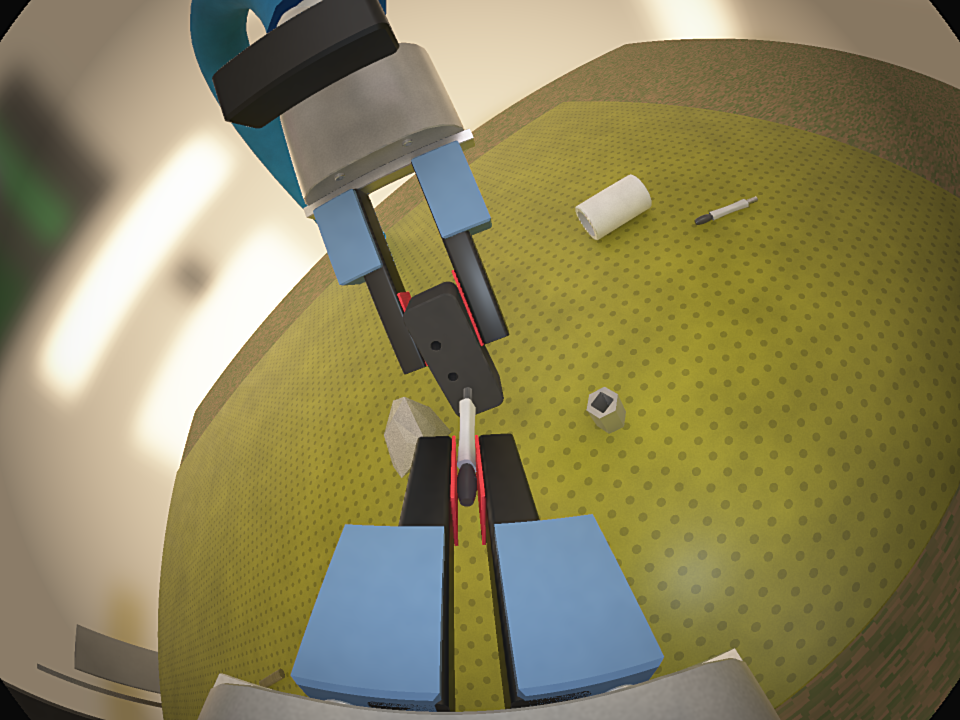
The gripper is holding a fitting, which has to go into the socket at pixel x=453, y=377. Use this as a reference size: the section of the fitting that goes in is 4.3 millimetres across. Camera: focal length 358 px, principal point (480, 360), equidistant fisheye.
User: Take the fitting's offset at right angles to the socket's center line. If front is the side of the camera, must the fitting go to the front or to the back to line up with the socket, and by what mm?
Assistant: To the front, 6.7 mm.

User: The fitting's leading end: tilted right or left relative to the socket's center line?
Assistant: right

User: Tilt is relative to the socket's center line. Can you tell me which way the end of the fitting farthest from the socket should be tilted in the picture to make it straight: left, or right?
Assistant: Right

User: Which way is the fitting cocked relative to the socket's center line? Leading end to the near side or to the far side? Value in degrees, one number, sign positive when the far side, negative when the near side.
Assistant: -2

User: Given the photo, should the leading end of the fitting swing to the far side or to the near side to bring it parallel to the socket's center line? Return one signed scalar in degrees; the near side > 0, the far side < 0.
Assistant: -2

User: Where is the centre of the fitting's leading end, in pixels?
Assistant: (467, 390)

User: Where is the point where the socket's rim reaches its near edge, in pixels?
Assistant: (452, 372)

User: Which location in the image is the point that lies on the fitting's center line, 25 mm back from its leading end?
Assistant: (467, 425)

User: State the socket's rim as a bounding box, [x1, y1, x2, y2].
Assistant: [448, 372, 458, 381]

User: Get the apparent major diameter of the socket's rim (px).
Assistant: 10 px

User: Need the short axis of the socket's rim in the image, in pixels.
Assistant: 9 px

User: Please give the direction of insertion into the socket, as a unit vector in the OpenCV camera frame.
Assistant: [-0.05, -0.46, 0.89]

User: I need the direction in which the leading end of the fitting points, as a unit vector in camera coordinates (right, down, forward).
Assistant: [-0.02, -0.49, 0.87]

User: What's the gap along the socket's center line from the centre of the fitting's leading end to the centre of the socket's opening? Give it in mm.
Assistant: 1.1 mm

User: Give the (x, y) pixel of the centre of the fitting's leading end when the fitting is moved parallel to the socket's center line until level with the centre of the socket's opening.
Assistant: (467, 389)
